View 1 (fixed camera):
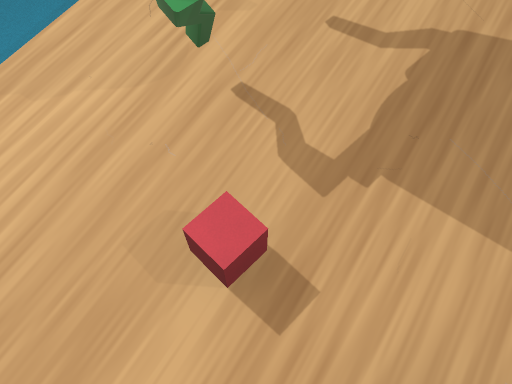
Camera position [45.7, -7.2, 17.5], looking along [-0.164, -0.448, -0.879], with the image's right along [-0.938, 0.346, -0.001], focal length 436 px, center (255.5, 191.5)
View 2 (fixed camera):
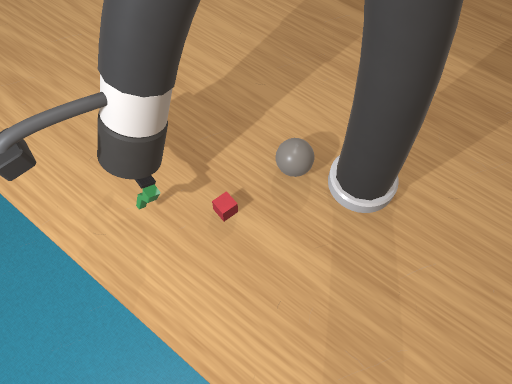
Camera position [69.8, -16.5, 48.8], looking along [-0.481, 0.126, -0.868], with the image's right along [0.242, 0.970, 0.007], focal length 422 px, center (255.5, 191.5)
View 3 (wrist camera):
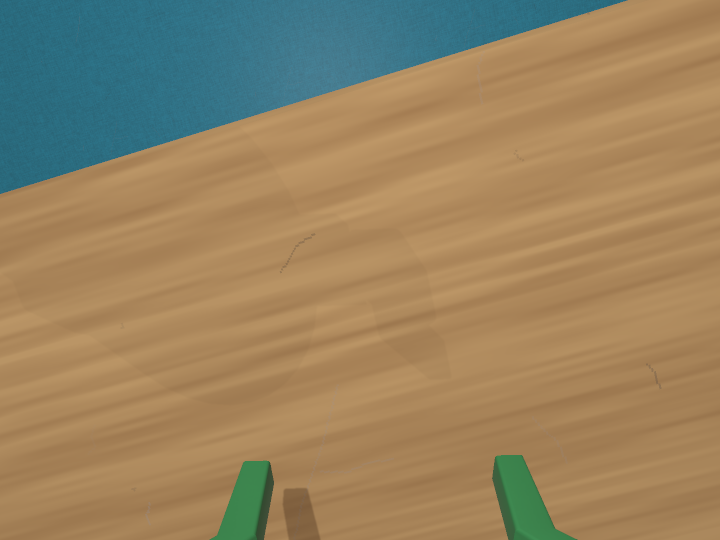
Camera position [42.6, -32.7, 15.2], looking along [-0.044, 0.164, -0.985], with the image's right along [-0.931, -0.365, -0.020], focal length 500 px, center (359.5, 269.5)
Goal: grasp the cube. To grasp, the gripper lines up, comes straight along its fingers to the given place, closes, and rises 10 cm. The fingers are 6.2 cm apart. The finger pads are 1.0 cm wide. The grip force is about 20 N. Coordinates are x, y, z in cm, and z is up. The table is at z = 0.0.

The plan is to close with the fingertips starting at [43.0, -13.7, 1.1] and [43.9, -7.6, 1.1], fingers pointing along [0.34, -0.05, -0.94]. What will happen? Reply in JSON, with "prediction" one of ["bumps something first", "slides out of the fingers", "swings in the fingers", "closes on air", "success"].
{"prediction": "bumps something first"}
